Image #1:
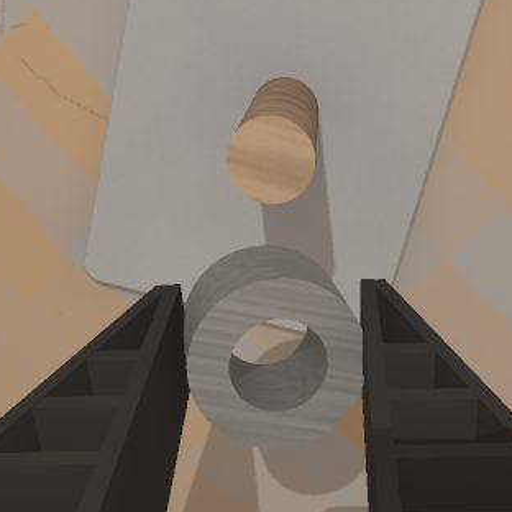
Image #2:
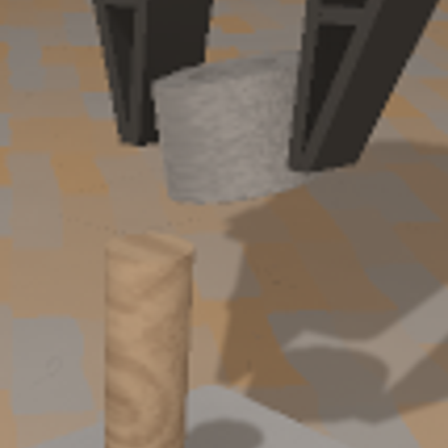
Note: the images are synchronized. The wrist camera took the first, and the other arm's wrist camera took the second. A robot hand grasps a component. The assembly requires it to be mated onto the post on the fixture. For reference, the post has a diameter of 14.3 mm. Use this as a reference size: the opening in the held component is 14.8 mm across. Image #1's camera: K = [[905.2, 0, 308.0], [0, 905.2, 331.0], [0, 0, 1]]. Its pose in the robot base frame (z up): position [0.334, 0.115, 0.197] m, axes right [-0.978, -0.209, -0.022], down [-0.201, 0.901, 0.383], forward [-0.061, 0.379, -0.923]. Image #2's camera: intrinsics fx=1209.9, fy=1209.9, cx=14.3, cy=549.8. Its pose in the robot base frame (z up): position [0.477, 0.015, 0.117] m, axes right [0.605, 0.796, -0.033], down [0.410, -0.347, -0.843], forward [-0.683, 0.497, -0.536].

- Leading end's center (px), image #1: (263, 323)
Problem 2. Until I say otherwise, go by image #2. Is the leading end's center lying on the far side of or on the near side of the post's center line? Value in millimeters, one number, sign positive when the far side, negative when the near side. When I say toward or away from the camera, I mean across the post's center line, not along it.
+21.5
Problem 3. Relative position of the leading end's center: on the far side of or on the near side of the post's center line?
Far side
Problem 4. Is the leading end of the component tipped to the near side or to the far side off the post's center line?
Near side
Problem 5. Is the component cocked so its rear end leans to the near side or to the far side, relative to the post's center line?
Far side
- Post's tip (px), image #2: (149, 247)
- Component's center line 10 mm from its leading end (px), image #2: (239, 122)
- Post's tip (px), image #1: (271, 160)
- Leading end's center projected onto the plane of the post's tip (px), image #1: (265, 313)
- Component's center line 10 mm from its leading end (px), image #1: (271, 344)
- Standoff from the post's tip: 4.5 mm
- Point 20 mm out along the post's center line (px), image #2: (153, 119)
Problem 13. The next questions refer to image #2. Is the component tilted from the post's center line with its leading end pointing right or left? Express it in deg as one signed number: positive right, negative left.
+10
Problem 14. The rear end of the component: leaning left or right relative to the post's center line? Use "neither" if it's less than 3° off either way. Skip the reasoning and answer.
Left
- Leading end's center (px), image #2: (245, 182)
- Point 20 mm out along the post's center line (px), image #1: (262, 190)
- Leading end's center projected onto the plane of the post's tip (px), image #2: (243, 208)
